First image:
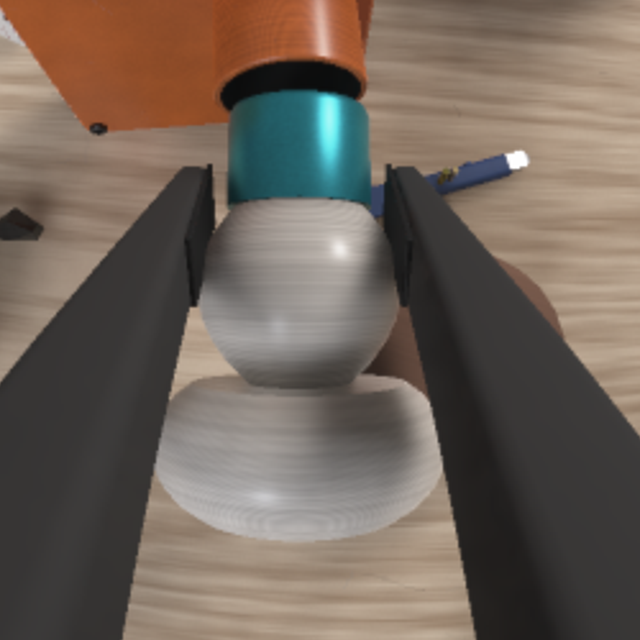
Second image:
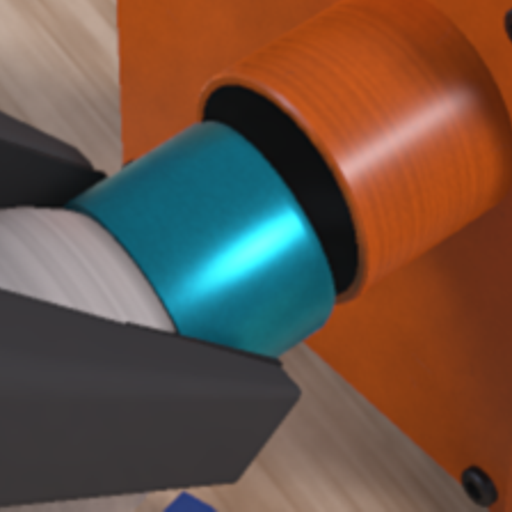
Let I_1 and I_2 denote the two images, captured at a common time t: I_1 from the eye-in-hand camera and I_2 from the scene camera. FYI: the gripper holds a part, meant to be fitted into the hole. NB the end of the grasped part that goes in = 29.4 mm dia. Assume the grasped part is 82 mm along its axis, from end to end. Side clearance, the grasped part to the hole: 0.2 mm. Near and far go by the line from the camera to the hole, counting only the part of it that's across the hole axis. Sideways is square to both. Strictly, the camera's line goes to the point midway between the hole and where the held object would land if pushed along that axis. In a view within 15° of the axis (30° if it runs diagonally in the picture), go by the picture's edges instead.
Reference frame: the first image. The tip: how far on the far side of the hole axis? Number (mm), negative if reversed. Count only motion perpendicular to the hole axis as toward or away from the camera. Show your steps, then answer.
The first image: tip at (299, 112), hole at (290, 94)
The second image: tip at (264, 220), hole at (277, 190)
Let g be the gap along the axis, d the offset away from the first image's camera, and s the offset to the right in the first image
s ≈ 1.4 mm
In the first image it looks 3.8 mm out along the axis: 0.9 g + 0.44 d = 3.8
In the second image it looks 2.2 mm across the axis (down is positive): 0.59 d + 0.81 s = 2.2
Solving: g = 3.3 mm, d = 1.8 mm
Final answer: 1.8
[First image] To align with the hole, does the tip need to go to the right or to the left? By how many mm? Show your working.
Tip at (299, 112), hole at (290, 94)
Gap along the axis ≈ 3.4 mm
Pushed straight in, it lands at (297, 98)
Its miss has a component of 6.6 px to the right
Scale that way ≈ 4.74 px/mm
Offset = 6.6 / 4.74 = 1.4 mm
Final answer: 1.4 mm left
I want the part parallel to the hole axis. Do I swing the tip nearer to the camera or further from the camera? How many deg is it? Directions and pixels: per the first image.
7 degrees further
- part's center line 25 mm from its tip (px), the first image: (299, 231)
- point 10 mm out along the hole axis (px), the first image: (294, 138)
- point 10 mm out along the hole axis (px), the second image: (216, 229)
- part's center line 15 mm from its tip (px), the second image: (166, 284)
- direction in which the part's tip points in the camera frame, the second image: [0.81, -0.47, 0.34]
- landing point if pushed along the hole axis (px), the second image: (285, 206)
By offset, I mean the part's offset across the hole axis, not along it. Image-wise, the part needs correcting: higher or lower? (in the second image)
Higher
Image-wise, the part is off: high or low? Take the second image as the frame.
Low
